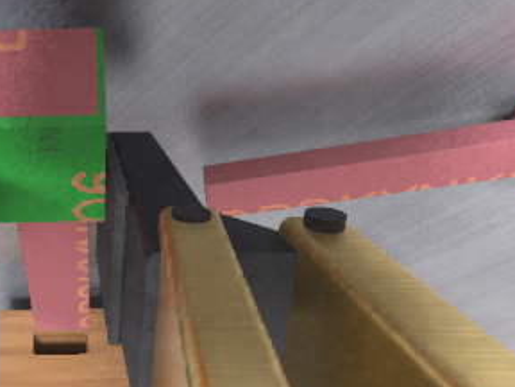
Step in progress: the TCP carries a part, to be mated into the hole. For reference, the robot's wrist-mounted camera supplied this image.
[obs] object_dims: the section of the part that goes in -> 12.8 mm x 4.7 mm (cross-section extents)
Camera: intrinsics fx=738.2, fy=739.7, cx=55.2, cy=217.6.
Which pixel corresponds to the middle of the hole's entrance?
(60, 343)
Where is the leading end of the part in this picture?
(62, 320)
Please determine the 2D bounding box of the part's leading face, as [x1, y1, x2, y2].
[35, 311, 90, 330]
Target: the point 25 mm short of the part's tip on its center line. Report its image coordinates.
(58, 272)
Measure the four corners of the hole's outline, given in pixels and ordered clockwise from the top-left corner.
(32, 332), (87, 331), (88, 354), (33, 355)
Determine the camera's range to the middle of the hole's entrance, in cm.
19.0 cm
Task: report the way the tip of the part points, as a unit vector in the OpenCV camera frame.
[0.05, 0.52, 0.85]
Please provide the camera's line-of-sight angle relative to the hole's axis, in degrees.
22
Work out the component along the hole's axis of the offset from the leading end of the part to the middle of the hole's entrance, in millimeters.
15.7
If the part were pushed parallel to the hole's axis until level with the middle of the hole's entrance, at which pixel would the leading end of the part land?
(60, 346)
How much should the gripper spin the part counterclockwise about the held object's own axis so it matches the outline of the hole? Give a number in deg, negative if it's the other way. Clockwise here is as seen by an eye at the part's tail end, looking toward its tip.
+2
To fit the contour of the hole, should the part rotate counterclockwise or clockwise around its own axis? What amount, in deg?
2° counterclockwise
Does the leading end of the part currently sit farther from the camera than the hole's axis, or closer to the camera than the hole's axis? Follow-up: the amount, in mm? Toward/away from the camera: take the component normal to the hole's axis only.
0.7 mm closer
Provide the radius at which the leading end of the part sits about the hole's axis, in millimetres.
0.7
